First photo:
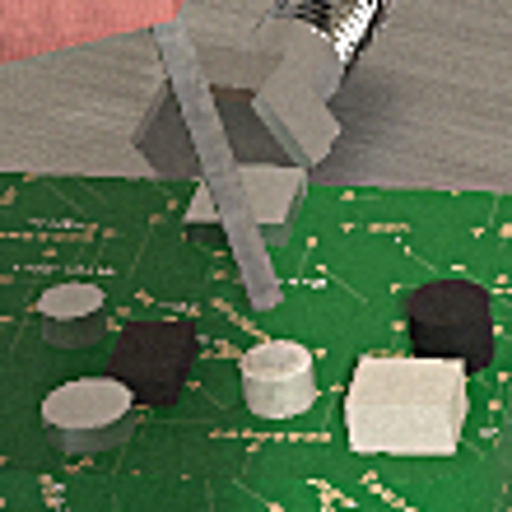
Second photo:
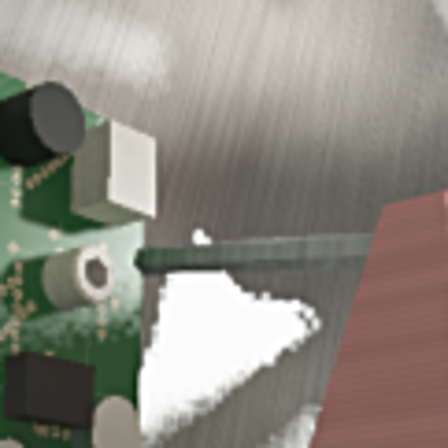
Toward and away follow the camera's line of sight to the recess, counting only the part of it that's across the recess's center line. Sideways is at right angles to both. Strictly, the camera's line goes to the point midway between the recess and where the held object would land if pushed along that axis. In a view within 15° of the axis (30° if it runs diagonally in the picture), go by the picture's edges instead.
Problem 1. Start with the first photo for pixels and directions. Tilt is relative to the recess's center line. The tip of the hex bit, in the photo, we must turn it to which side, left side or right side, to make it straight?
left
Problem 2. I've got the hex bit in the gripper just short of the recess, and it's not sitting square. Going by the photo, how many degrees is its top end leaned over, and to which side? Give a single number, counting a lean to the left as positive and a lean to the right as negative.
9°
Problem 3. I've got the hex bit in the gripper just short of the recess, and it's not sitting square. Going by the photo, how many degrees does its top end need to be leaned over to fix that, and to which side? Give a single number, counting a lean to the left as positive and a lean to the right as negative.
-9°
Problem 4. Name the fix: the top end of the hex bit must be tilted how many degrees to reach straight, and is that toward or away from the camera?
6 degrees toward the camera
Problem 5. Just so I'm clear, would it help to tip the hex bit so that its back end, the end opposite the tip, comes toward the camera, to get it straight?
Yes
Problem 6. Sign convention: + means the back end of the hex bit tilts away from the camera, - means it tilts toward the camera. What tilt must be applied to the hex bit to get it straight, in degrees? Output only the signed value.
-6
